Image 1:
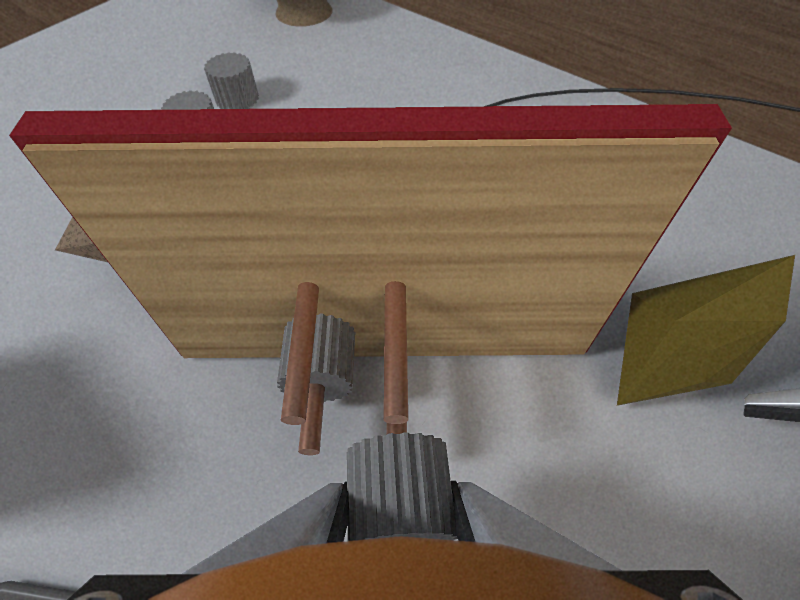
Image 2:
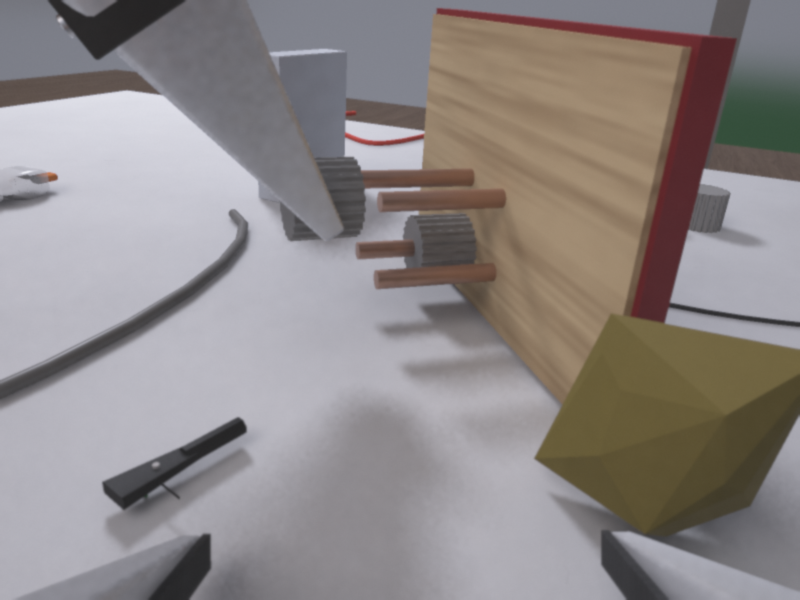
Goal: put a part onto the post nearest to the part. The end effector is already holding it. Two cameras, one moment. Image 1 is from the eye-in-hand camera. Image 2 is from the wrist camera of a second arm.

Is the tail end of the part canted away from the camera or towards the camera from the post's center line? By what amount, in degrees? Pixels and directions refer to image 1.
0°
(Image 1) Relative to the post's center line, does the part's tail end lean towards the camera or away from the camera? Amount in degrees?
0°
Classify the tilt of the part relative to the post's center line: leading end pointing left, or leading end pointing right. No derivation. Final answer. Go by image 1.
Left
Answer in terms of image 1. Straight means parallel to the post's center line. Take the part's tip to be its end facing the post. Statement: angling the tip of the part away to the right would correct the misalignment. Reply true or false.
true
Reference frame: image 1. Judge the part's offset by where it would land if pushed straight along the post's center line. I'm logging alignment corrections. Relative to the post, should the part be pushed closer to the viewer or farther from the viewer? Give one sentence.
It should be pushed farther from the viewer.
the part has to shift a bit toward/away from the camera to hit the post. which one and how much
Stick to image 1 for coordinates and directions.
away, 2 mm
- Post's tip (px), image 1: (396,419)
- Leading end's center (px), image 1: (396,449)
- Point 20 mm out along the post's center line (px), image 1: (396,500)
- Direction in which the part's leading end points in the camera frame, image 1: [-0.07, -0.82, 0.56]
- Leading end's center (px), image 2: (353,197)
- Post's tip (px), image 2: (379,202)
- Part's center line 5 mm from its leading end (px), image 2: (338,197)
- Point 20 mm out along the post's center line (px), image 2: (317,203)
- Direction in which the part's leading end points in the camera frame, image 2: [0.93, -0.09, 0.34]
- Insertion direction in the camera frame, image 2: [0.95, -0.07, 0.29]
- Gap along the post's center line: 8 mm
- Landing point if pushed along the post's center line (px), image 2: (380,196)
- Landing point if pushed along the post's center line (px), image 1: (396,417)
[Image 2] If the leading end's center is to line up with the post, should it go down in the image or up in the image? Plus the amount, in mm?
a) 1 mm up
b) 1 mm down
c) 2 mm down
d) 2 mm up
c
